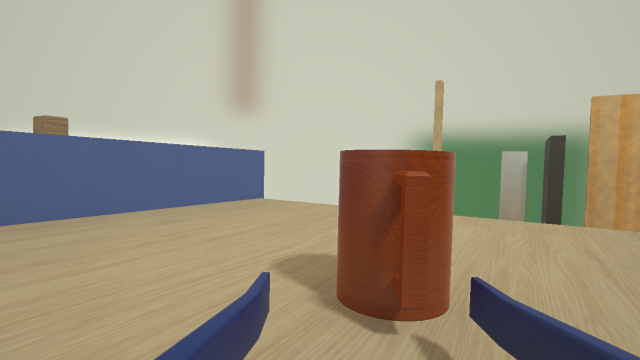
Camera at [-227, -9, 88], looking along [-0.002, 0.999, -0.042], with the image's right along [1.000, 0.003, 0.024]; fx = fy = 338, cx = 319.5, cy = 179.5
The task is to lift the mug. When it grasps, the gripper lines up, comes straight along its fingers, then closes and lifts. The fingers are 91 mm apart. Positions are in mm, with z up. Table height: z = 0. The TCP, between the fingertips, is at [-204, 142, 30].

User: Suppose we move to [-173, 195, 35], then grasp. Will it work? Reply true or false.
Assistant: true

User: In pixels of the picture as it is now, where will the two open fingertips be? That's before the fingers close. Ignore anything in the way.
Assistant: [333, 253] and [482, 256]

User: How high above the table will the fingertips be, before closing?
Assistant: 35 mm
